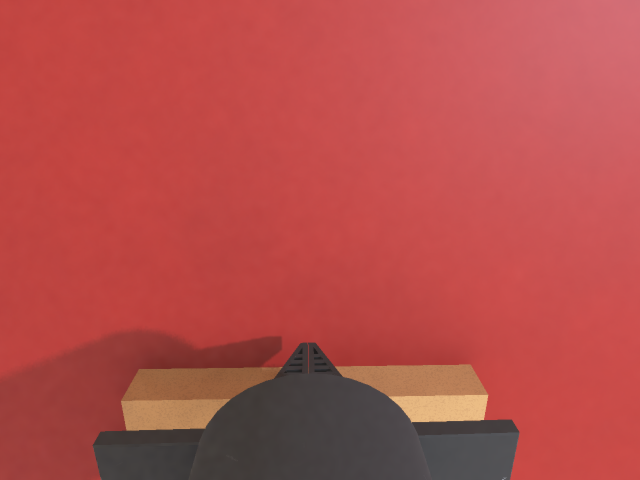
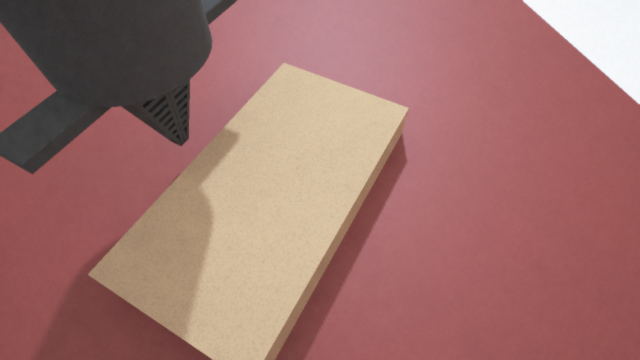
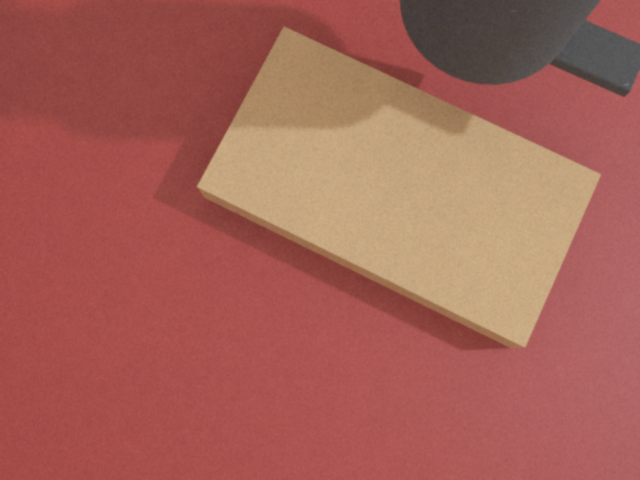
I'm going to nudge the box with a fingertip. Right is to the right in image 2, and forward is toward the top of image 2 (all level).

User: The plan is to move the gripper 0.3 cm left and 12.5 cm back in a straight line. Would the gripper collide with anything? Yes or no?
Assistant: Yes
